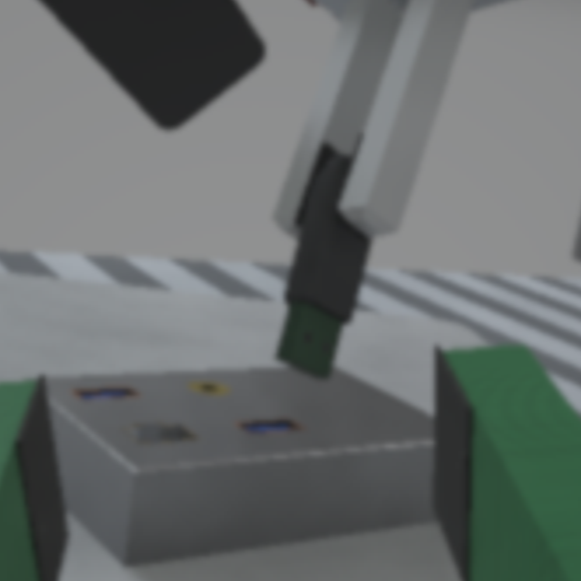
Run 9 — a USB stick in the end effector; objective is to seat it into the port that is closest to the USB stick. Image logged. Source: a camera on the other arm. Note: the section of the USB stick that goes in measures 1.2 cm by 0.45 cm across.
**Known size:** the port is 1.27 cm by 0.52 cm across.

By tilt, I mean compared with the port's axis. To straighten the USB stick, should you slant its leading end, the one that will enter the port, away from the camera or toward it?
away
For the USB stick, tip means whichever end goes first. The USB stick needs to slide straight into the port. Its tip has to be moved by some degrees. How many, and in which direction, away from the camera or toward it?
28 degrees, away from the camera.
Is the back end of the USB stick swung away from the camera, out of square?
Yes
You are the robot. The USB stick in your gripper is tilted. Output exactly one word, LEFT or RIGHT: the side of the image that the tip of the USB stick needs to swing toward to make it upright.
RIGHT
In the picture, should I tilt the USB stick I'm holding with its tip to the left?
No
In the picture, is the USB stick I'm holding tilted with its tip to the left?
Yes
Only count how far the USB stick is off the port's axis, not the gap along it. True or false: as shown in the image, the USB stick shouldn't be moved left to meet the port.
False
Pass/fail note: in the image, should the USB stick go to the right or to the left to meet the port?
To the left
